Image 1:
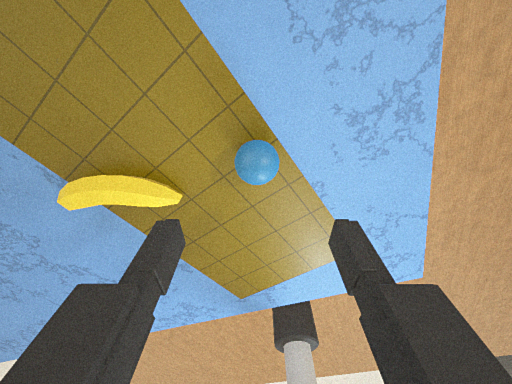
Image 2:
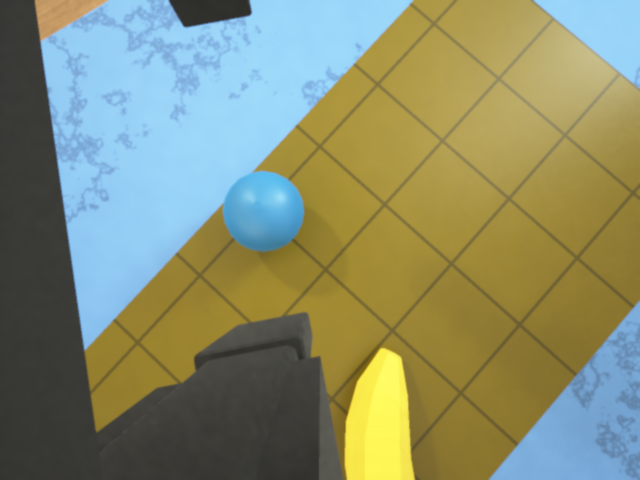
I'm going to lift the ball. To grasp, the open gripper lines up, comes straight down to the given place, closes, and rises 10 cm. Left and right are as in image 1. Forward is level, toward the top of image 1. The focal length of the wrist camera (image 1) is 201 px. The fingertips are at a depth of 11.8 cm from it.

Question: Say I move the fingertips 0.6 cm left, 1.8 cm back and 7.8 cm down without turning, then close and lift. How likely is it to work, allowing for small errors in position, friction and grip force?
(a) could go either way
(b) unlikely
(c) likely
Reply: b

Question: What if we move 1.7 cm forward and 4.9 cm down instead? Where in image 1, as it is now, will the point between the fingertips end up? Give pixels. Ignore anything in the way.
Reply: [256, 168]

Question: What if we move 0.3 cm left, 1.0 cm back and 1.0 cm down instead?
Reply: [251, 231]

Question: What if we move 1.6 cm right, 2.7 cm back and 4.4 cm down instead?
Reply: [275, 217]
